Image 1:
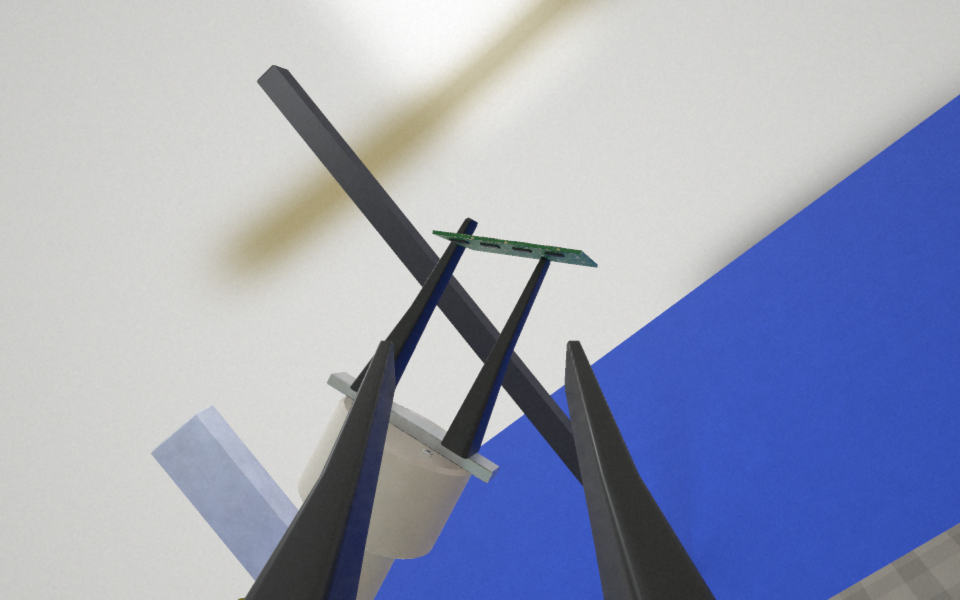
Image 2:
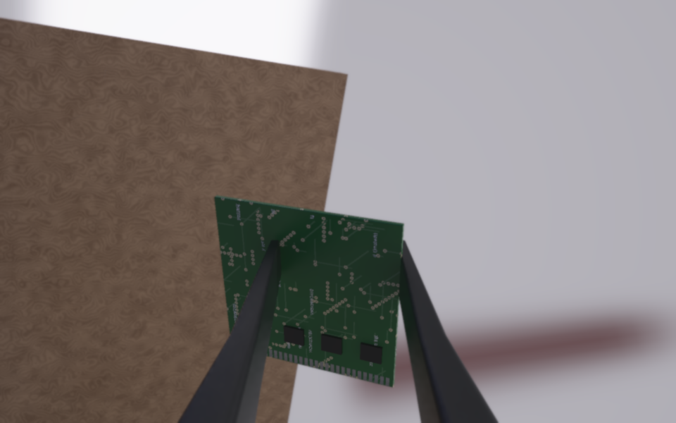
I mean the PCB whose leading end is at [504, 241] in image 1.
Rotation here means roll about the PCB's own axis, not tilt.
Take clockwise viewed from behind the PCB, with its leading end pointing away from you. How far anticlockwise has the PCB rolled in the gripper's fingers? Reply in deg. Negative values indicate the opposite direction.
-19.1

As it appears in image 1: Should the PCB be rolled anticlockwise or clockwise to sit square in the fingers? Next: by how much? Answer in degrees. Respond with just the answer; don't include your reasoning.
clockwise, 19.1 degrees

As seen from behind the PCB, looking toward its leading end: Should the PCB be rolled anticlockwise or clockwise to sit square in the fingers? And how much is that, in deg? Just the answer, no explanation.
anticlockwise, 19.1 degrees

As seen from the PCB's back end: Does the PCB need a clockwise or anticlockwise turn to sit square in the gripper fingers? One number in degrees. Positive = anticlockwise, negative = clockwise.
+19.1
